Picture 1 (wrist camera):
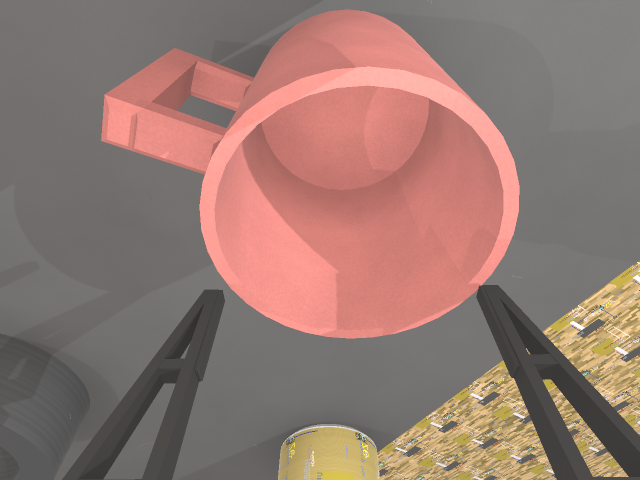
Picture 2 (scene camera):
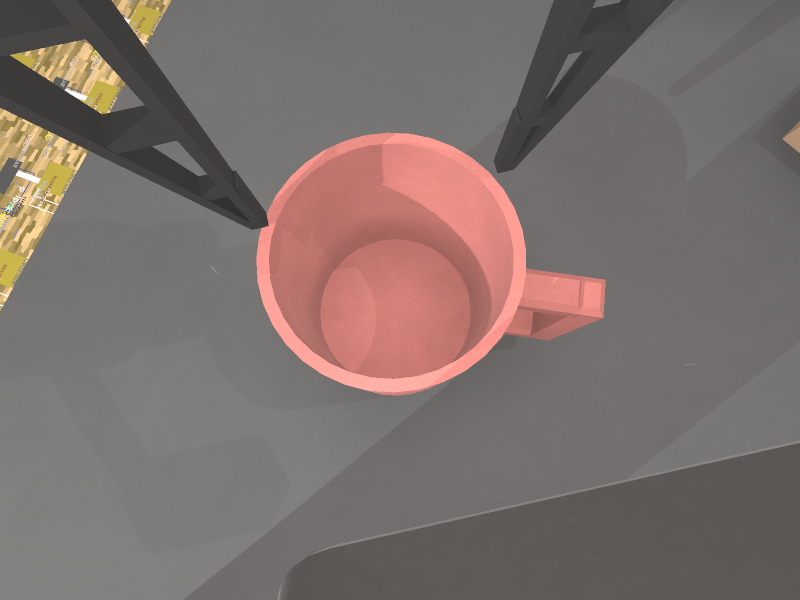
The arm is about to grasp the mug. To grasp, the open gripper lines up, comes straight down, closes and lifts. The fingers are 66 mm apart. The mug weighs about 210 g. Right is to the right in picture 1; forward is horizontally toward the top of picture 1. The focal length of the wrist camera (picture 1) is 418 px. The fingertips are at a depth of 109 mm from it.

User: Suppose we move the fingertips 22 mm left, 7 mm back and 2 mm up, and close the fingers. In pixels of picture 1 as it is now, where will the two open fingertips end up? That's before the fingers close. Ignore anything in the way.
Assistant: (144, 318) and (390, 314)

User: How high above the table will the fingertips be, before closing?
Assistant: 94 mm

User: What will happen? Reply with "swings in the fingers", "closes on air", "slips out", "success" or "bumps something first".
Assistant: closes on air

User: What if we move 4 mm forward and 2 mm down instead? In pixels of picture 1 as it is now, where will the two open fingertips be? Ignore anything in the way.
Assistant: (222, 278) and (477, 273)

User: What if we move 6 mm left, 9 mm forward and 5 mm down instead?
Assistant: (199, 257) and (454, 252)

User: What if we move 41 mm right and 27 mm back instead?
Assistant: (372, 362) and (596, 360)

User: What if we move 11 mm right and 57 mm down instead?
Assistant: (284, 191) and (462, 187)

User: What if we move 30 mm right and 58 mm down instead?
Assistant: (333, 191) and (511, 187)

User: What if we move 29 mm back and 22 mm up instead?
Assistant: (222, 434) and (478, 433)

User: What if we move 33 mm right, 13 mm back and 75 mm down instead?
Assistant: (339, 197) and (495, 194)

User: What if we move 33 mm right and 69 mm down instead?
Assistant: (341, 177) and (509, 173)
